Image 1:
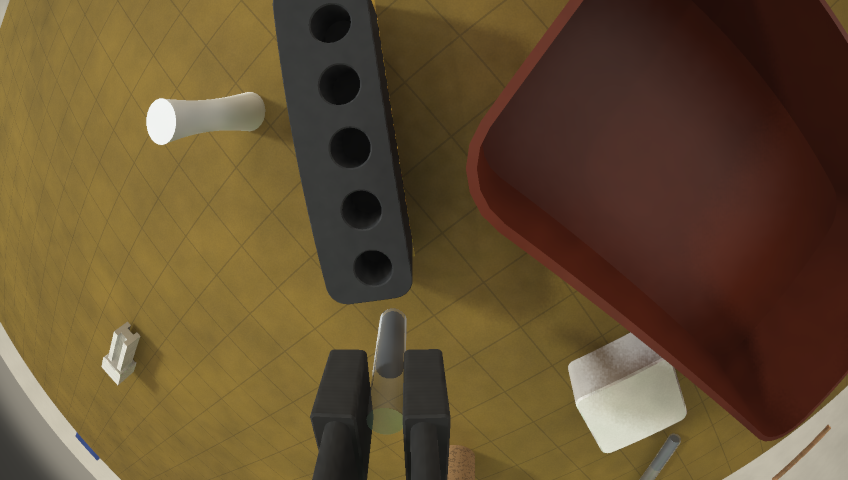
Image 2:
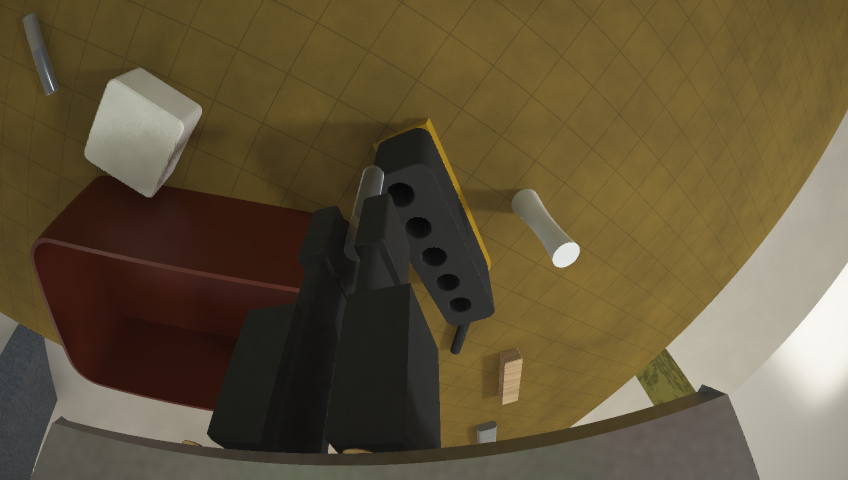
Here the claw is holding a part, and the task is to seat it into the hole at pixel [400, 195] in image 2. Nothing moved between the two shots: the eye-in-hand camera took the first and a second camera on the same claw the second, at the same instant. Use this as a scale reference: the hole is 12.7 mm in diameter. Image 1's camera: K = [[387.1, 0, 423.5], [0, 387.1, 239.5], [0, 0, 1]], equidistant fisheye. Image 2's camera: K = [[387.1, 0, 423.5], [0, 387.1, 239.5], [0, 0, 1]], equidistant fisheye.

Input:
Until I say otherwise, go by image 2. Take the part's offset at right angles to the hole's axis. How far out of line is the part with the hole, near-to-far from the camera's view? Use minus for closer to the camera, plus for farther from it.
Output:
-12 mm
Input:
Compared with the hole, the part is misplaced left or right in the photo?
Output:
Left
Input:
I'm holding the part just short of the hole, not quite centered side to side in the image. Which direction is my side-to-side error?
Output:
Leftward.
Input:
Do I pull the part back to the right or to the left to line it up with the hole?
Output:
right
